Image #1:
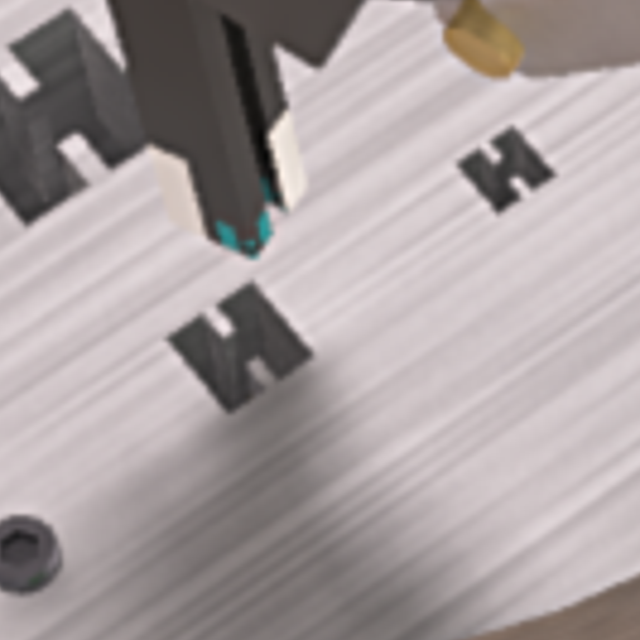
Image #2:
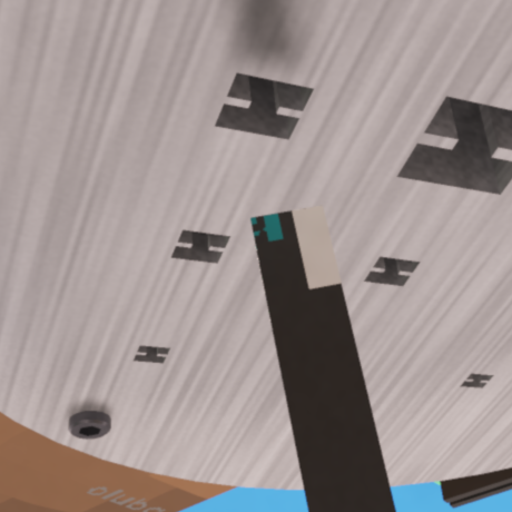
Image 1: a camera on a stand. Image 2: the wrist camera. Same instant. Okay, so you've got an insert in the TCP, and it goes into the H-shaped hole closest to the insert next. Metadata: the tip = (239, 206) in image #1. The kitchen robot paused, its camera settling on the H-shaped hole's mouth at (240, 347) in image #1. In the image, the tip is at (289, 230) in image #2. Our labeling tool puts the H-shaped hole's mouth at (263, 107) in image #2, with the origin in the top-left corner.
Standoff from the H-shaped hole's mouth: 13.2 mm
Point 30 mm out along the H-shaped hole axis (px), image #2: (289, 352)
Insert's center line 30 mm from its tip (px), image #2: (349, 503)
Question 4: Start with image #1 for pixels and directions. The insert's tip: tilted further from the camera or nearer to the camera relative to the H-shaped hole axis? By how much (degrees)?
Nearer, 5 degrees
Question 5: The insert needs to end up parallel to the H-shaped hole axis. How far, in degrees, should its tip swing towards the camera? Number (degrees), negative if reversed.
-5
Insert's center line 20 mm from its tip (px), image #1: (193, 31)
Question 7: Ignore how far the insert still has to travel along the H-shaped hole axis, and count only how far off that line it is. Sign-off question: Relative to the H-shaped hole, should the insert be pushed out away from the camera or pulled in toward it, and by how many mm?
In toward the camera, 3.9 mm
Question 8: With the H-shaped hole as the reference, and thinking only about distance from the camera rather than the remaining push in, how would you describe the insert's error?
Further from the camera than the target
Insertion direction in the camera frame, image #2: [-0.19, -0.83, 0.53]
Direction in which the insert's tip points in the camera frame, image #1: [0.03, 0.38, 0.93]
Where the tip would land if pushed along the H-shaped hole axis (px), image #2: (278, 133)
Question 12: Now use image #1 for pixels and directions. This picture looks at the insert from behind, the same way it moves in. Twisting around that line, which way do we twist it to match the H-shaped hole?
Clockwise.
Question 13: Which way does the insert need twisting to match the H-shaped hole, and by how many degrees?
Clockwise, 23°
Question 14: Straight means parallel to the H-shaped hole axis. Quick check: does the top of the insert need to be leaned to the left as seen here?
No.
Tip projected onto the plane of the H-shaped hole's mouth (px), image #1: (256, 297)
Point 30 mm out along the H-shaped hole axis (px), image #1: (196, 130)
